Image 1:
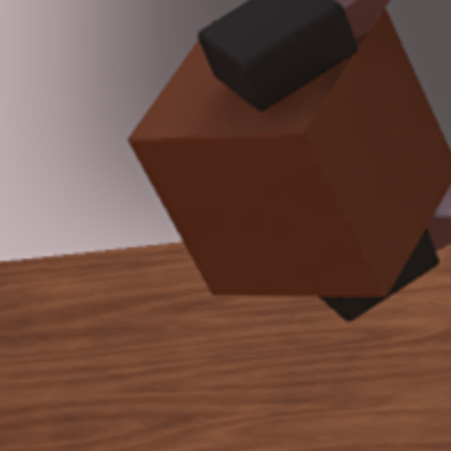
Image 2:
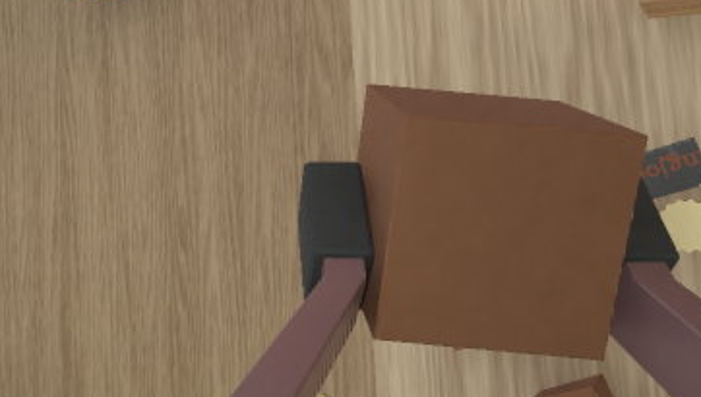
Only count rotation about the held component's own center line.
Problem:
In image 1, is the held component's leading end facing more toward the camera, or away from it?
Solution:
Toward

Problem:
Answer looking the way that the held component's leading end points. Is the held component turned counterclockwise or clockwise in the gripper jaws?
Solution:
Clockwise
